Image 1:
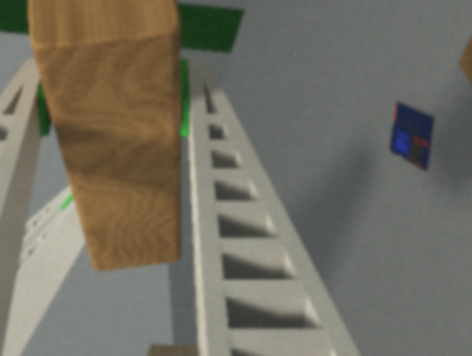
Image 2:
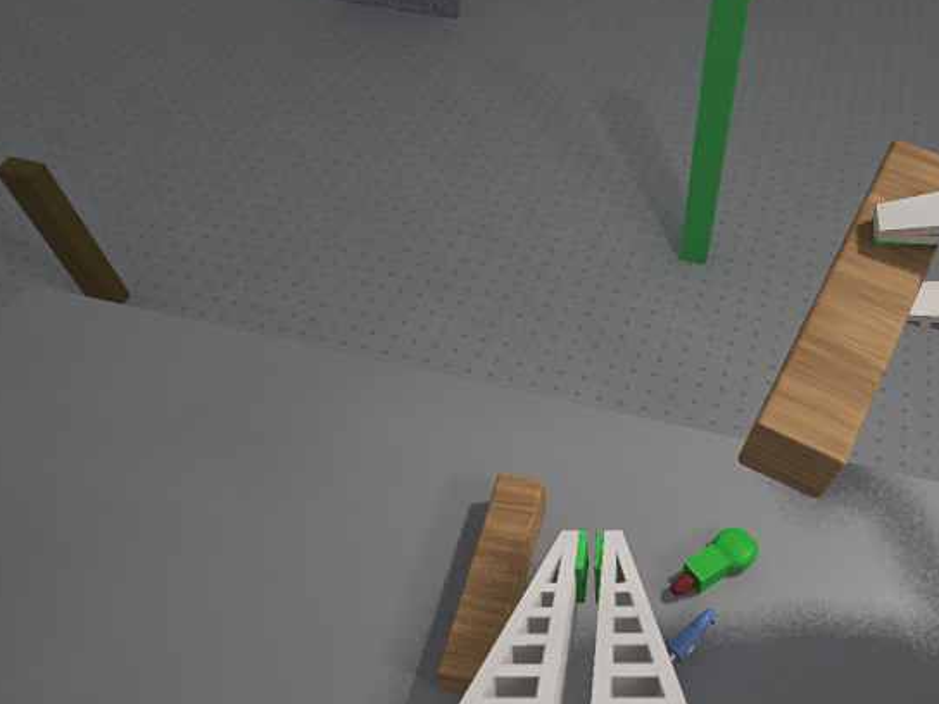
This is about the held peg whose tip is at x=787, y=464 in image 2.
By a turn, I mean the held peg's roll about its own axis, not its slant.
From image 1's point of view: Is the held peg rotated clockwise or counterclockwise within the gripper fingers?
Counterclockwise
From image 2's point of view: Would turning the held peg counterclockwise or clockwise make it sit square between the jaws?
Counterclockwise
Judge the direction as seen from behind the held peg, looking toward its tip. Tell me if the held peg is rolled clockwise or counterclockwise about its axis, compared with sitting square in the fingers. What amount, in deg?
7.1° counterclockwise
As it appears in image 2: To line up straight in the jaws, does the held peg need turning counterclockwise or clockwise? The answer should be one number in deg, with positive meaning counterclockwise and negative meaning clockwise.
7.1
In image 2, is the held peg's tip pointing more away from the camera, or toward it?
Toward
